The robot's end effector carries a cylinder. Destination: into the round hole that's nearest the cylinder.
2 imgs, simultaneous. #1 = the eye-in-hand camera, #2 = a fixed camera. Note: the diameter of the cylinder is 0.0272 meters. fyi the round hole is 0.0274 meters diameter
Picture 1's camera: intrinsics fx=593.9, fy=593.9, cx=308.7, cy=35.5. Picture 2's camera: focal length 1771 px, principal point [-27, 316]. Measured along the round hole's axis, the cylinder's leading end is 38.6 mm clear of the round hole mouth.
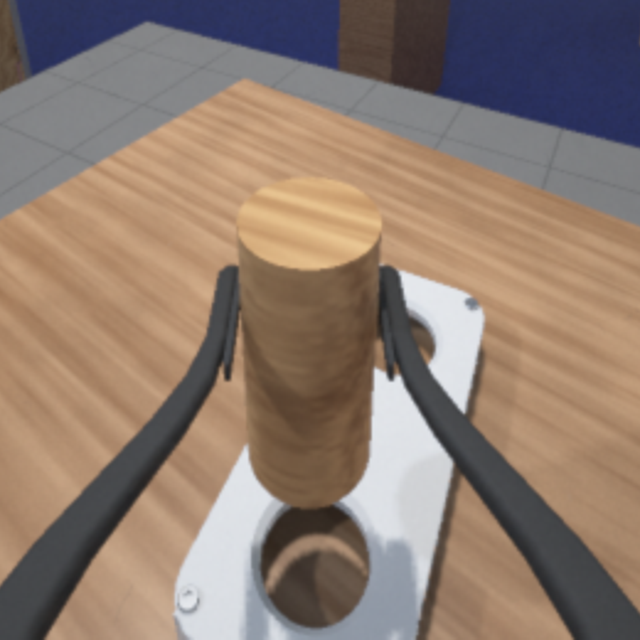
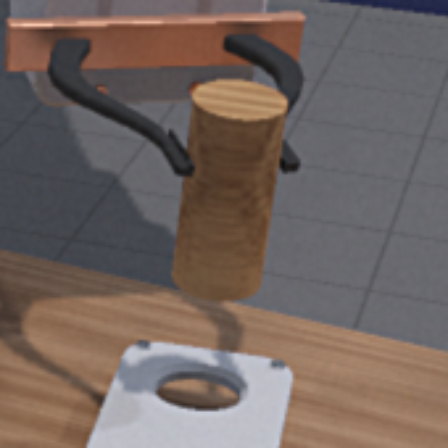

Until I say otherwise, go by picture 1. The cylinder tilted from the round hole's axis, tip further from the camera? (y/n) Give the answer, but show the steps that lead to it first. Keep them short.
Tip at [309, 442]
50 mm back along its center line: [309, 258]
If it were straight, that would be at [309, 274]
The difference has a component of 16.1 px further from the camera
At about 4.02 px/mm, that's 16.1 / 4.02 = 4.0 mm
Its back end leans asin(4.0 / 50) = 5° that way, so its tip points nearer to the camera
So: No
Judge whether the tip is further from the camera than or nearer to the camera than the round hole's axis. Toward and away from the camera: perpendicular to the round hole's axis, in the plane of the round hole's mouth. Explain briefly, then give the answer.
Picture 1: tip at [309, 442], round hole at [315, 550]
Picture 2: tip at [216, 278], round hole at [198, 386]
Let g be the gap along the axis, d the offset away from picture 1's camera, and s the offset to the right in picture 1
s ≈ -1.5 mm
In picture 1 it looks 18.2 mm out along the axis: 0.42 g + 0.91 d + 0.01 s = 18.2
In picture 2 it looks 33.1 mm out along the axis: 0.88 g - 0.45 d - 0.15 s = 33.1
Solving: g = 38.5 mm, d = 2.2 mm
So: Further
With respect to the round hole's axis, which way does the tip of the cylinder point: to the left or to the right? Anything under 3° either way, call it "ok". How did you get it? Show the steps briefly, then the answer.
Tip at [309, 442]
50 mm back along its center line: [309, 258]
If it were straight, that would be at [309, 274]
The difference has a component of 0.1 px to the left
At about 5.25 px/mm, that's 0.1 / 5.25 = 0.0 mm
Its back end leans asin(0.0 / 50) = 0° that way
So: ok
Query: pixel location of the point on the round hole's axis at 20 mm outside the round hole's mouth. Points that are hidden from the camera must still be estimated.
[315, 503]
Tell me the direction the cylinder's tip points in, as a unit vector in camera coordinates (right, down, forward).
[0.00, 0.94, 0.34]
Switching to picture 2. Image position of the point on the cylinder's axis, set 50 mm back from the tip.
[236, 129]
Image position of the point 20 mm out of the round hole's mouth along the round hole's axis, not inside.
[204, 329]
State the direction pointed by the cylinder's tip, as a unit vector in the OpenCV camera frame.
[-0.04, 0.85, 0.52]
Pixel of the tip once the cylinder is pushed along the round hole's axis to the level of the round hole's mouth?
[205, 389]
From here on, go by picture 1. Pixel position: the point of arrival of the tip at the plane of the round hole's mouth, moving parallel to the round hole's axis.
[309, 539]
